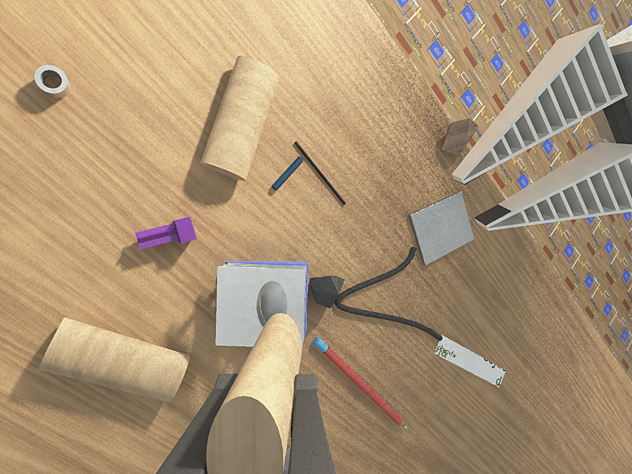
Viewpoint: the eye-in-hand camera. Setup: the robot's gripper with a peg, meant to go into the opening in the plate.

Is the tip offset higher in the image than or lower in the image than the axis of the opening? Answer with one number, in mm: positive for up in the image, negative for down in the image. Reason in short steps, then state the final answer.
Tip at (280, 348), opening at (271, 306)
Gap along the axis ≈ 82.9 mm
Pushed straight in, it lands at (292, 314)
Its miss has a component of 7.6 px down in the image
Scale that way ≈ 1.39 px/mm
Offset = 7.6 / 1.39 = 5.5 mm
So: -5.5

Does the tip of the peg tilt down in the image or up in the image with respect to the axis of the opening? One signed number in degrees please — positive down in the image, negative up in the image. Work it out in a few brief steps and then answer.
Tip at (280, 348)
50 mm back along its center line: (265, 395)
If it were straight, that would be at (266, 388)
The difference has a component of 6.9 px down in the image
At about 2.67 px/mm, that's 6.9 / 2.67 = 2.6 mm
Its back end leans asin(2.6 / 50) = 3° that way, so its tip points up in the image
So: -3

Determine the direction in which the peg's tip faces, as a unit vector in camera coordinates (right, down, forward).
[0.01, -0.09, 1.00]

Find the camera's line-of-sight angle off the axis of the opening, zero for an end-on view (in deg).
13
